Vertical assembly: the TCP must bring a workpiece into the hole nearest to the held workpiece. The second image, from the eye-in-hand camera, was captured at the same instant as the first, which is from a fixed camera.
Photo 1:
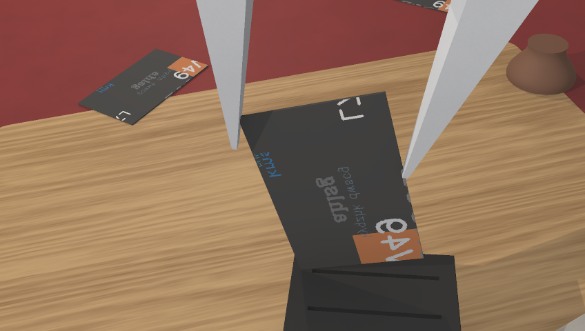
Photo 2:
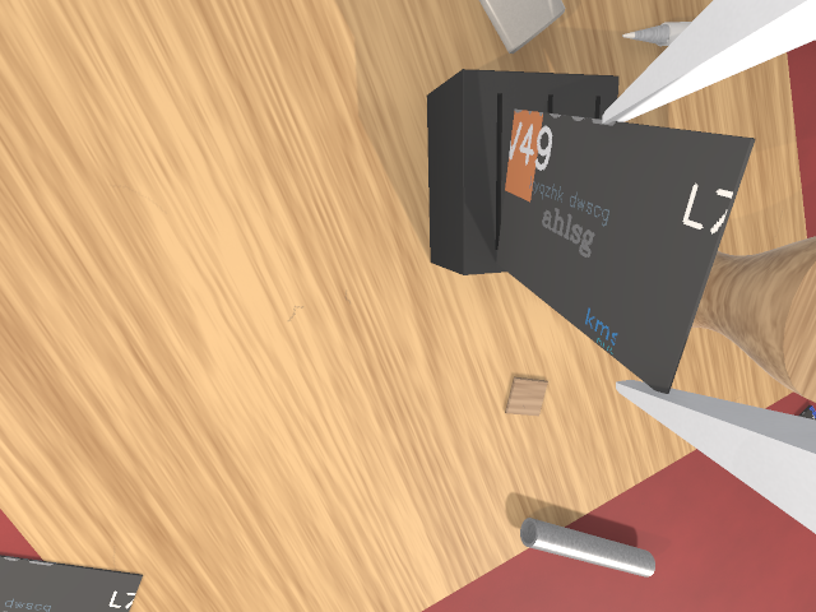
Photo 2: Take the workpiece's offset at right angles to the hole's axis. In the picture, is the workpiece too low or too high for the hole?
It's too low in the picture.
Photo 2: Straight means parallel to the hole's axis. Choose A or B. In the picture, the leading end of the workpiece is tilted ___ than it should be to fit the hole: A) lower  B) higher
B
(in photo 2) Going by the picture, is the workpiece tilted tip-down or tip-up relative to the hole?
tip-up
